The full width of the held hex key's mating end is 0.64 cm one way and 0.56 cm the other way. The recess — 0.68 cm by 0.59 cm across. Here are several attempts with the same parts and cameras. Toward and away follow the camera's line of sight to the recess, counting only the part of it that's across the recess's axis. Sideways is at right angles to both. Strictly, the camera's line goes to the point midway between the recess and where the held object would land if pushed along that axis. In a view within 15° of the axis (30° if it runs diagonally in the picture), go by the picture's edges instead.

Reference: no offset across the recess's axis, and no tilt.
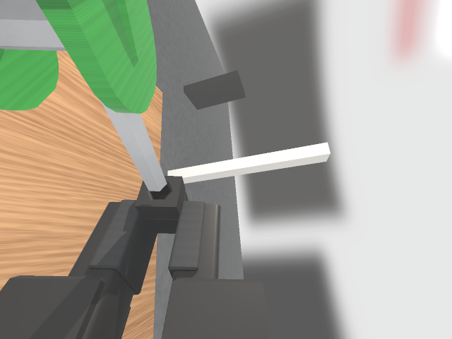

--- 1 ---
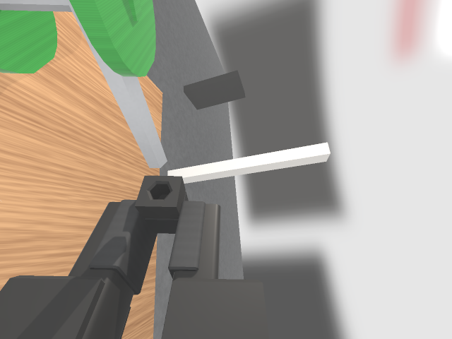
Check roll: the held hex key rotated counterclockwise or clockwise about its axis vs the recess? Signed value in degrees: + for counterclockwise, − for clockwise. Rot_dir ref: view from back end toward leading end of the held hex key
0
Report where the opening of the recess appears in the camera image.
(159, 190)
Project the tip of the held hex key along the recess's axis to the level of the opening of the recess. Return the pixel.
(162, 176)

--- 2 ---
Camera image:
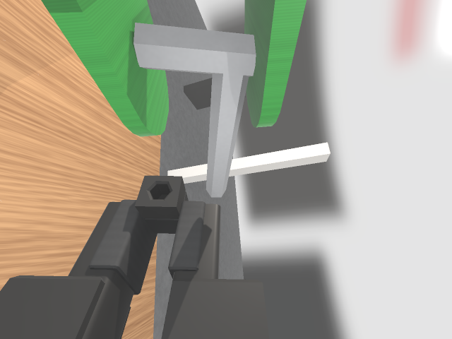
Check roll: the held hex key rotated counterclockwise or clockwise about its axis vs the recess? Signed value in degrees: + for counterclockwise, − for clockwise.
4
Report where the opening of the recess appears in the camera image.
(159, 190)
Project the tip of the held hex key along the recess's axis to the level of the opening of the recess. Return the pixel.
(216, 190)

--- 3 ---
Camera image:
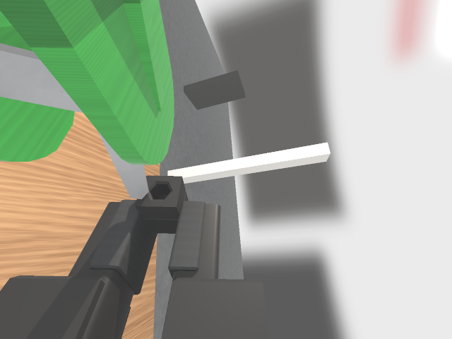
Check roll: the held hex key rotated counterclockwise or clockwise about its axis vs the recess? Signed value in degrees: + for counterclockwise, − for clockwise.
0
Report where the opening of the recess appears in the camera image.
(159, 190)
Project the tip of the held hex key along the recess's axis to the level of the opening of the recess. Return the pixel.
(139, 192)

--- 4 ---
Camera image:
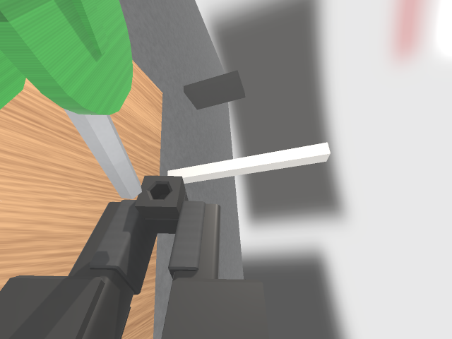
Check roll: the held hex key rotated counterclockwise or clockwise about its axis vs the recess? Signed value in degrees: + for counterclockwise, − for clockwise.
-6
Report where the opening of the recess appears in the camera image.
(159, 190)
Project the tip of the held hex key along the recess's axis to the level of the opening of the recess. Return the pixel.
(138, 200)

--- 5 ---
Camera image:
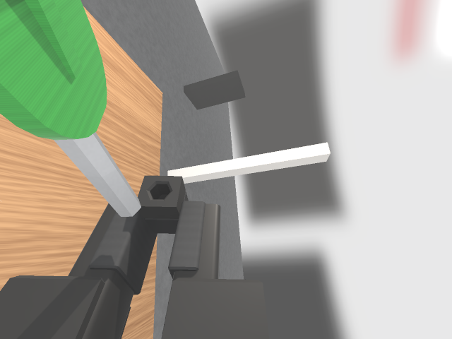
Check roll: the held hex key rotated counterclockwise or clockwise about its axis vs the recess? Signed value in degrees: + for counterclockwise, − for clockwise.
1
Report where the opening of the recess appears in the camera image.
(159, 190)
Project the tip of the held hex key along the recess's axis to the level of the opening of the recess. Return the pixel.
(135, 215)

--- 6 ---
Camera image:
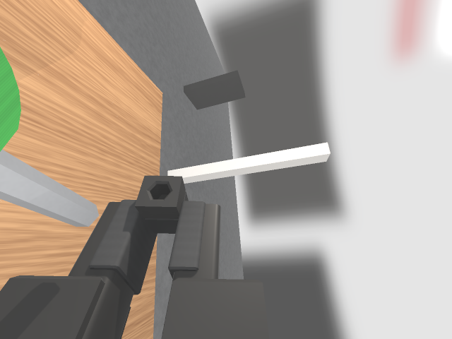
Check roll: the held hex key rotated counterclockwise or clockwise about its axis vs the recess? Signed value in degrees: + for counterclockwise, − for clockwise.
0
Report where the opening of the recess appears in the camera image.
(159, 190)
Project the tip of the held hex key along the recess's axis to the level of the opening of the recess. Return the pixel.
(100, 226)

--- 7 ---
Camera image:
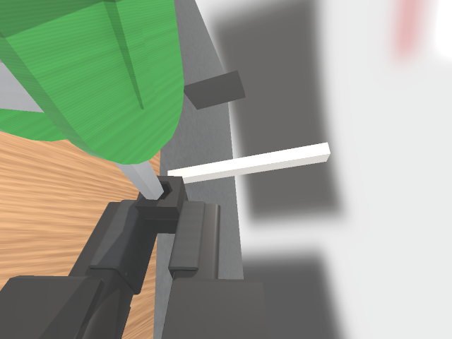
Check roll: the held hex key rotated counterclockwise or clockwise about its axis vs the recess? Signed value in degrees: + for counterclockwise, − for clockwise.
0
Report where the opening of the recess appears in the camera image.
(159, 190)
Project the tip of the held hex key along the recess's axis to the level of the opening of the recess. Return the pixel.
(154, 192)
